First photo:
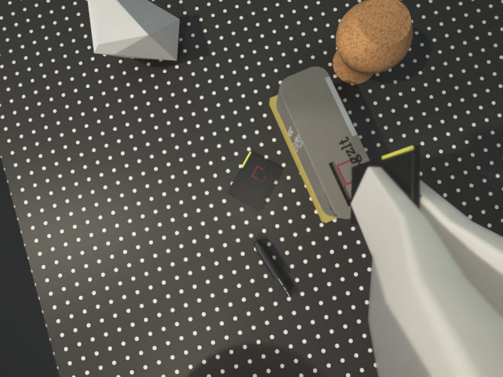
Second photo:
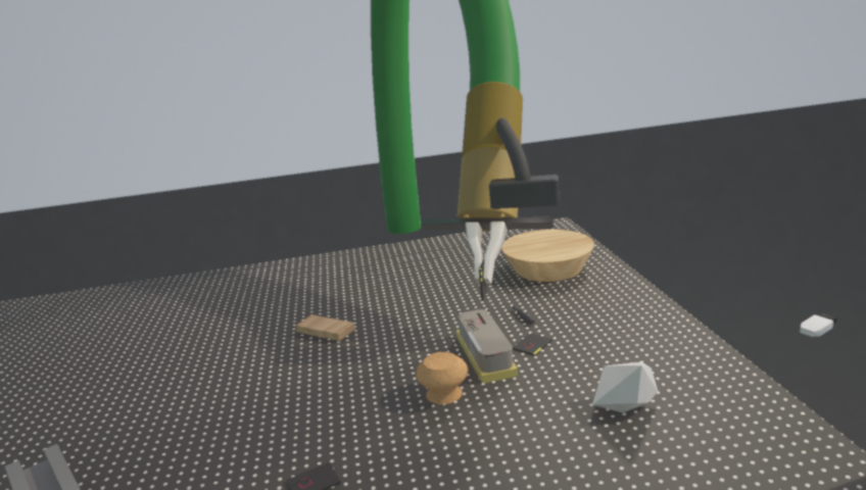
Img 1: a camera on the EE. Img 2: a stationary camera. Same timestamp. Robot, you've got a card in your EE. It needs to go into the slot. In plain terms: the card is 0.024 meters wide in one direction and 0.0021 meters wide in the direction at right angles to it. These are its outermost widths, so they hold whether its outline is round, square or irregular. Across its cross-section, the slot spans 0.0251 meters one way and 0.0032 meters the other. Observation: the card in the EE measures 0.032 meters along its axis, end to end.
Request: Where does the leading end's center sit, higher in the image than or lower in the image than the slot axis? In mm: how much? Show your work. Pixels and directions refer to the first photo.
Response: Leading end at (353, 195), slot at (341, 183)
Gap along the axis ≈ 20.0 mm
Pushed straight in, it lands at (334, 196)
Its miss has a component of 11.7 px down in the image
Scale that way ≈ 1.89 px/mm
Offset = 11.7 / 1.89 = 6.2 mm
So: Lower, 6.2 mm
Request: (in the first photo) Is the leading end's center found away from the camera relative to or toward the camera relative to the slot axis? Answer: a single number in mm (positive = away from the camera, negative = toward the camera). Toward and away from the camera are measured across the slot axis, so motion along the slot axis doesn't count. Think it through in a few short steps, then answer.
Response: The first photo: leading end at (353, 195), slot at (341, 183)
The second photo: leading end at (484, 295), slot at (481, 318)
Let g be the gap along the axis, d the offset away from the first photo's camera, and s the offset downward in the first photo
s ≈ 6.2 mm
In the first photo it looks 3.6 mm out along the axis: 0.41 g + 0.91 d - 0.06 s = 3.6
In the second photo it looks 20.6 mm out along the axis: 0.89 g + 0.45 s = 20.6
Solving: g = 20.0 mm, d = -4.7 mm
So: -4.7
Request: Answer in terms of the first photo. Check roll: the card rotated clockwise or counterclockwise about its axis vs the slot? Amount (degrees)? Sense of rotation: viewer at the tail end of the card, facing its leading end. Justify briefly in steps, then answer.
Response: Across its leading end, its midline runs from (352, 223) to (354, 167)
Matched to the slot, that would run from (365, 221) to (341, 169)
So it's rolled about 27° clockwise
So: Clockwise, 27 deg
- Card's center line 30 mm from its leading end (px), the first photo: (410, 191)
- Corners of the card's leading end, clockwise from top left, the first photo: (351, 167), (356, 167), (355, 223), (350, 223)
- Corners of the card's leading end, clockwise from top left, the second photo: (485, 290), (487, 290), (483, 301), (481, 301)
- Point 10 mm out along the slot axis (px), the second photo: (480, 308)
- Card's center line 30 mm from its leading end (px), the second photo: (482, 266)
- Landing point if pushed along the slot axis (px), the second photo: (486, 315)
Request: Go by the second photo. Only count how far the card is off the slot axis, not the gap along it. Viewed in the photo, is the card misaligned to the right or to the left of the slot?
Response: Right
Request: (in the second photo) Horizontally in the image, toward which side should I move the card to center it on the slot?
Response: The left.
